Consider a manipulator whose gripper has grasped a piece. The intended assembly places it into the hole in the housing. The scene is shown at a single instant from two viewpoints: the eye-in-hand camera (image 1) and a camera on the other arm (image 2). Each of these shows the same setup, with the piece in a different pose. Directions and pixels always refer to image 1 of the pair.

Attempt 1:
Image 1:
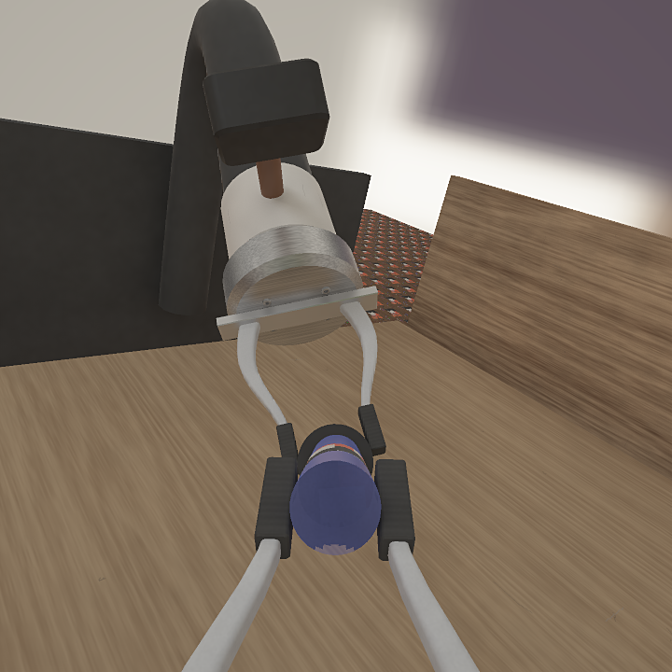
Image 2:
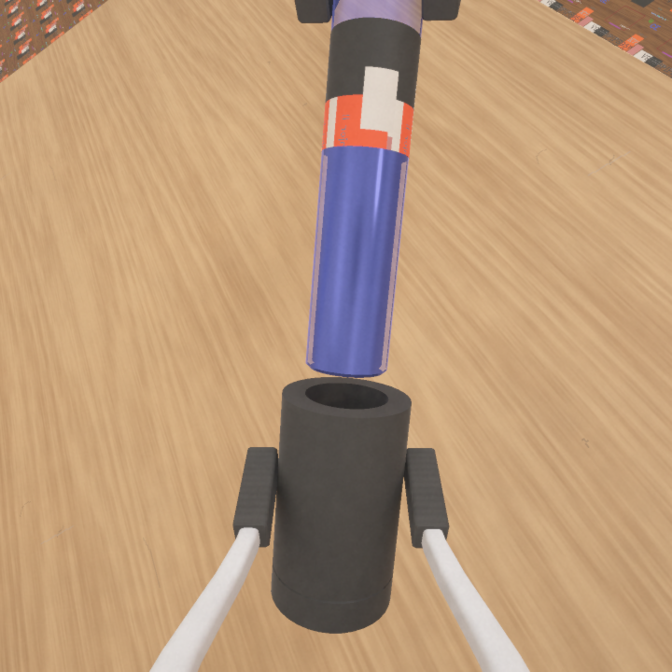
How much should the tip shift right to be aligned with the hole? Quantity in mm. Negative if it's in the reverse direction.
-0.4

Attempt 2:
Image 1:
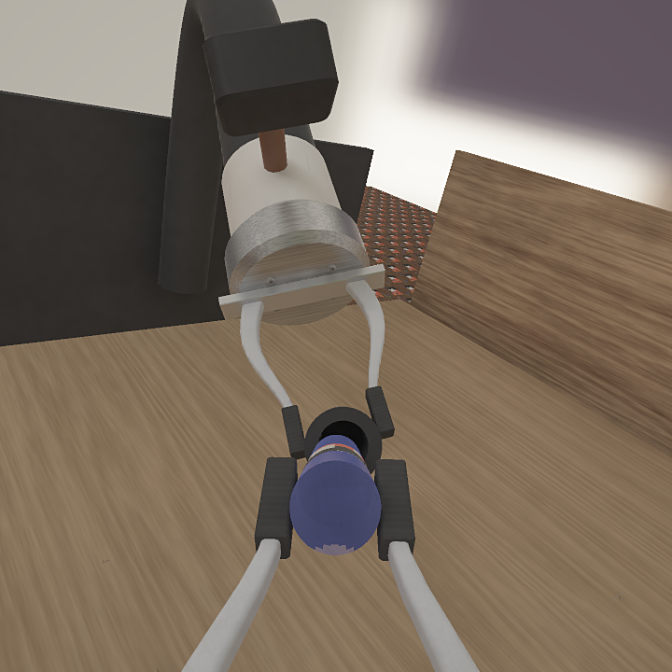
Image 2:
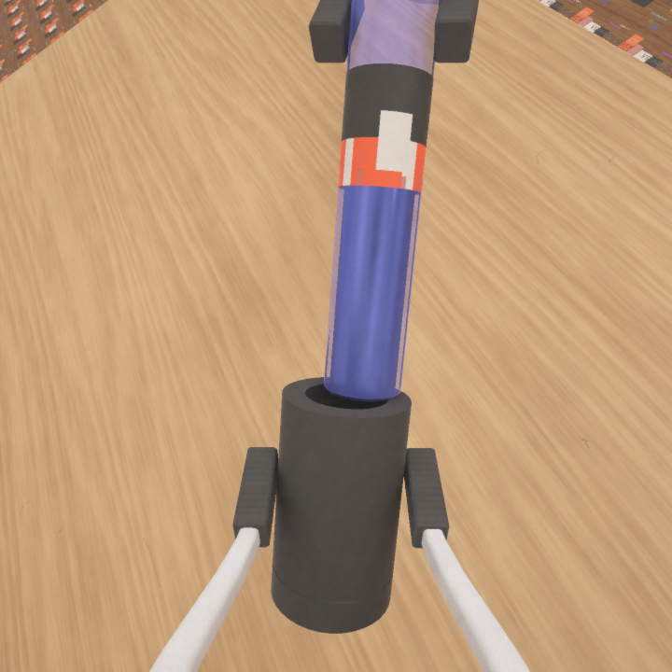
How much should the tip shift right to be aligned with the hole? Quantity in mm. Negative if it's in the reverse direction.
+3.0

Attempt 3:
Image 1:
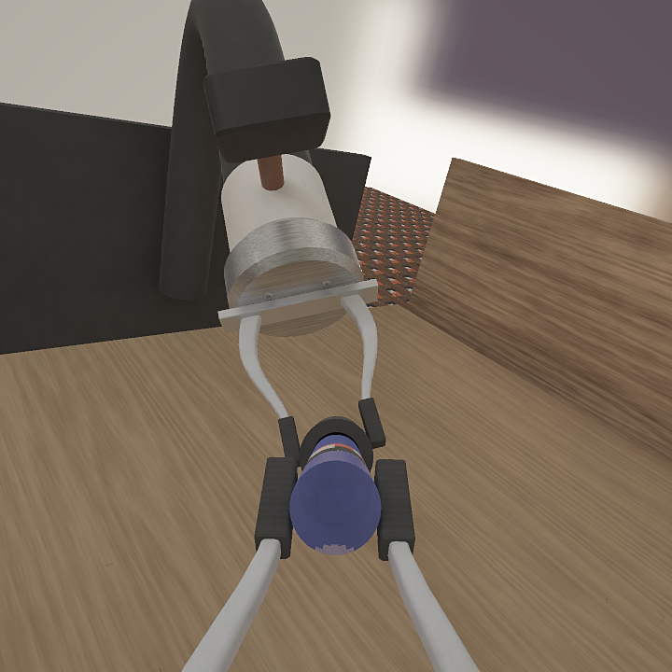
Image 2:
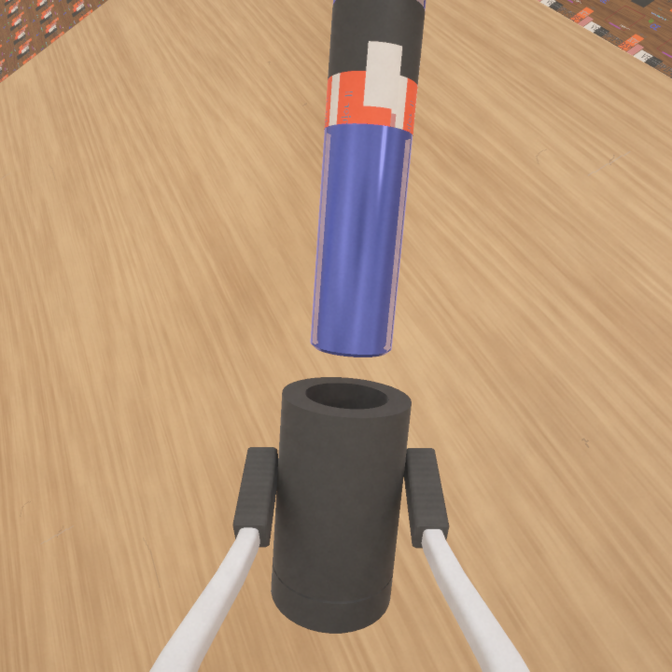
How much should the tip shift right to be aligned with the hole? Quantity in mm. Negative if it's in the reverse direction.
0.0

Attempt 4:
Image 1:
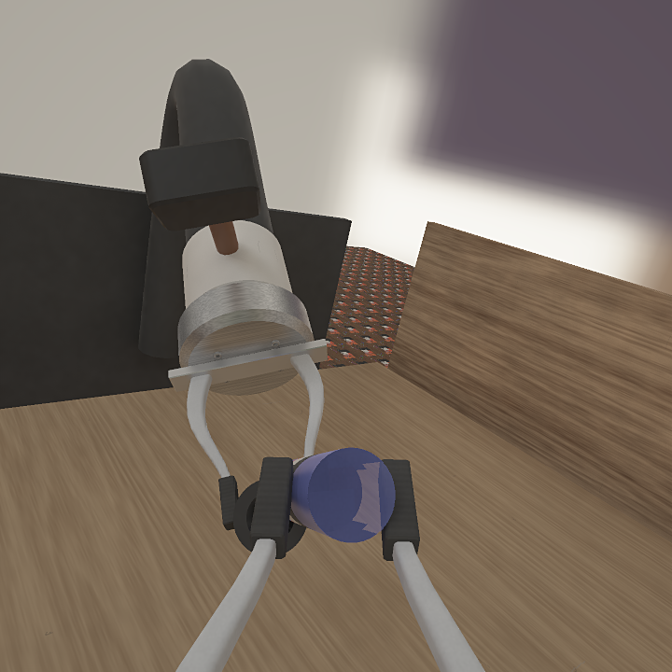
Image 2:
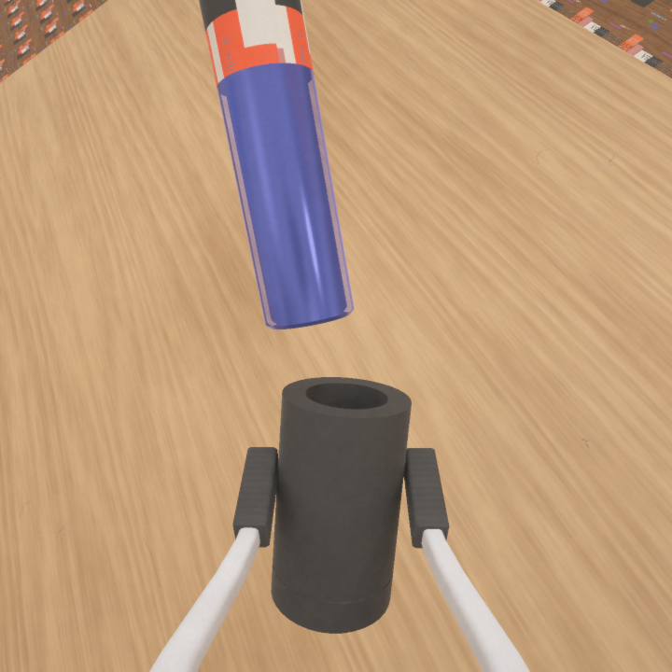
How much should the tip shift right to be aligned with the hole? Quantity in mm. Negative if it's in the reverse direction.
-7.5
